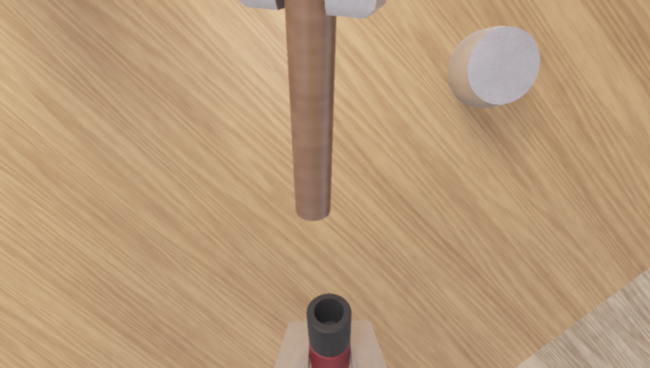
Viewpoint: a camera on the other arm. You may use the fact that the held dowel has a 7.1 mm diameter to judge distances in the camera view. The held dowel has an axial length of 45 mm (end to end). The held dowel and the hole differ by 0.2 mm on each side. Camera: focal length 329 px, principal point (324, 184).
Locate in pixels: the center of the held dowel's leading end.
(313, 209)

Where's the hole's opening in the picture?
(328, 311)

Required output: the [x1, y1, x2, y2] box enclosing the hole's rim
[313, 298, 343, 324]

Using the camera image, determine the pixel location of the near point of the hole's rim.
(329, 324)

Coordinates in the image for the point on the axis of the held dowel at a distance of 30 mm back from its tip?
(311, 52)

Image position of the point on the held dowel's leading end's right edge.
(330, 208)

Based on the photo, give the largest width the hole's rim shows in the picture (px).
30 px

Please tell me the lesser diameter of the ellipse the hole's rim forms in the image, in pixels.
26 px

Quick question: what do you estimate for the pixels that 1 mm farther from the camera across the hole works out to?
3.6

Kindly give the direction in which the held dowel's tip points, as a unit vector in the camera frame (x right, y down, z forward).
[-0.01, 0.80, 0.60]

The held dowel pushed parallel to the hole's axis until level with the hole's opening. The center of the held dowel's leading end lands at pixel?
(318, 302)

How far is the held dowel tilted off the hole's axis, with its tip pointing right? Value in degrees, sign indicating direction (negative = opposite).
-2

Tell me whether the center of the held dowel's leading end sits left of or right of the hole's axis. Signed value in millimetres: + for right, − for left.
-2.6

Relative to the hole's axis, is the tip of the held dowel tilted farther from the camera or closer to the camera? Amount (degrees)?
farther, 3°

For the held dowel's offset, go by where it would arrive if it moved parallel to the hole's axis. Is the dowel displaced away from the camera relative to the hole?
Yes
